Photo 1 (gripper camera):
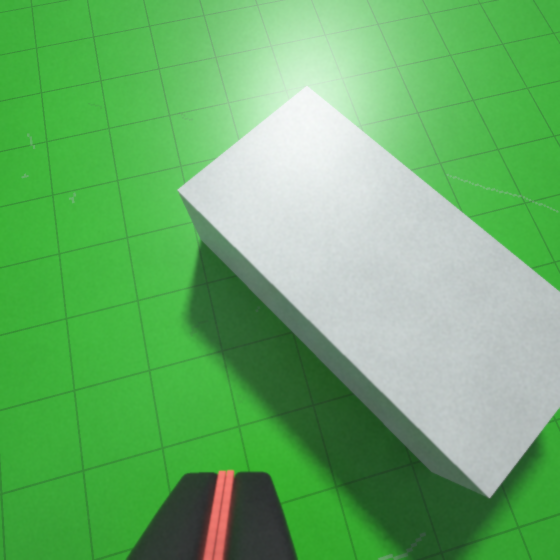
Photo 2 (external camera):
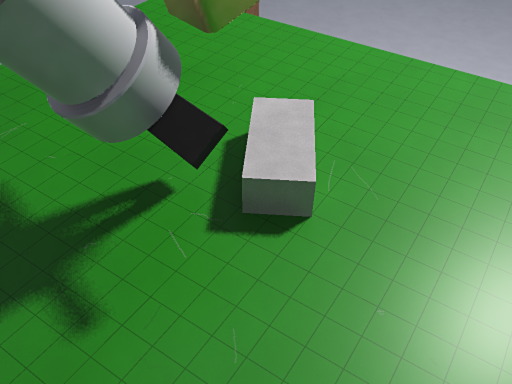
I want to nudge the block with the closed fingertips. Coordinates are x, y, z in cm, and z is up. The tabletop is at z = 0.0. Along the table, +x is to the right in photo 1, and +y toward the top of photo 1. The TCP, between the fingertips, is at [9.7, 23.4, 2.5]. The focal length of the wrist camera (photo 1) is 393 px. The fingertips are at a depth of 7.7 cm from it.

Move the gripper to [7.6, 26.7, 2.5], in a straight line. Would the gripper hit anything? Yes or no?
No
